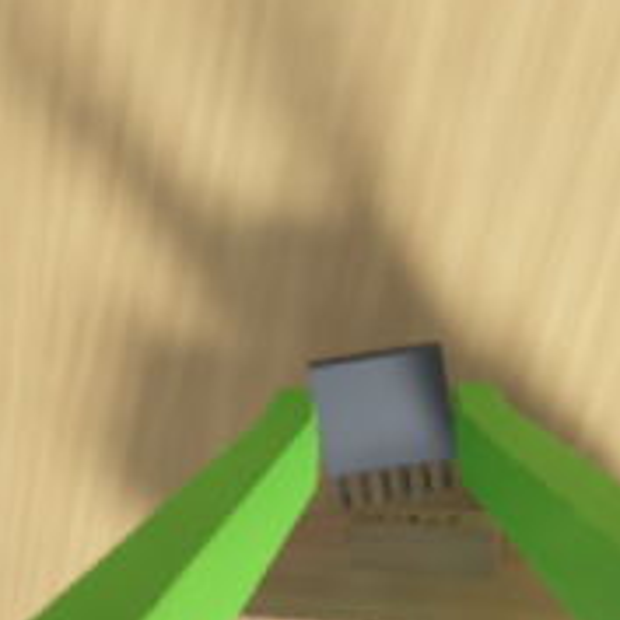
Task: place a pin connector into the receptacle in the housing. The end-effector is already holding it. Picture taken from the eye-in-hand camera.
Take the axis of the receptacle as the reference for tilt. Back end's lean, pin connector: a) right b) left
b

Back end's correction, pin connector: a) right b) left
a

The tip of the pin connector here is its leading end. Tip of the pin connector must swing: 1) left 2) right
1

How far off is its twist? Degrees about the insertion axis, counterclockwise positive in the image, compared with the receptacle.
+15

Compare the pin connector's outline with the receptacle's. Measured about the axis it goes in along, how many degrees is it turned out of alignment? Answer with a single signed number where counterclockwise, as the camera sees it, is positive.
+15 degrees

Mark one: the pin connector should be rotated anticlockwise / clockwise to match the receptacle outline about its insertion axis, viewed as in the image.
clockwise

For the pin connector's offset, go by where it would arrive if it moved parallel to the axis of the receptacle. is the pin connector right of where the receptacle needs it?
no

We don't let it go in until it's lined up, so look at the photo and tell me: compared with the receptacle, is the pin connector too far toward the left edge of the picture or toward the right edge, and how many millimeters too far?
Toward the left edge, 4.2 mm
